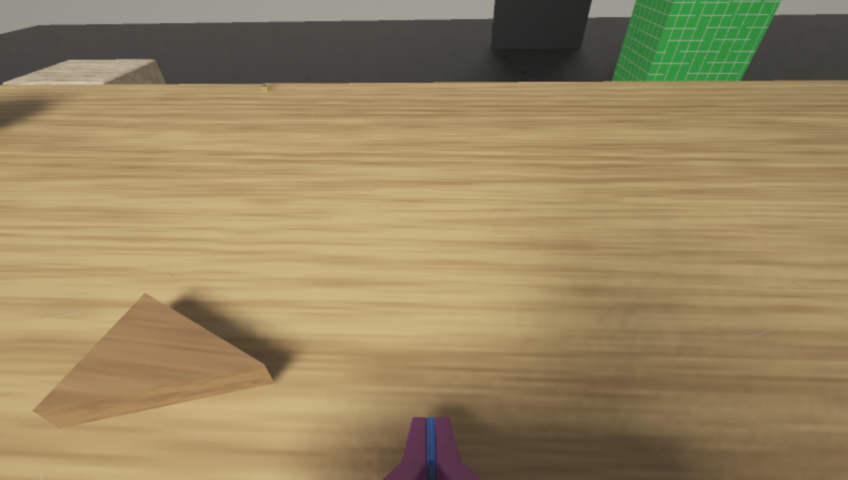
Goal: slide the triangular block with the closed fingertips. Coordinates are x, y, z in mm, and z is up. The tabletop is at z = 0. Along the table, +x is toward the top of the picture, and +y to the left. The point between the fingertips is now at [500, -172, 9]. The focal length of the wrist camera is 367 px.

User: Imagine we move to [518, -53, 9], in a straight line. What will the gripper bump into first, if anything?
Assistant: The triangular block

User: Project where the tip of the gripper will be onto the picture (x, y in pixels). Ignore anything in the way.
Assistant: [95, 382]

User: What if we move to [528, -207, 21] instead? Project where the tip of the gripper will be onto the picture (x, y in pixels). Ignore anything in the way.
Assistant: [529, 332]

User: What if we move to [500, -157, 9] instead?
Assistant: [381, 433]

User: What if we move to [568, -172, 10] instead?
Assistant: [428, 274]
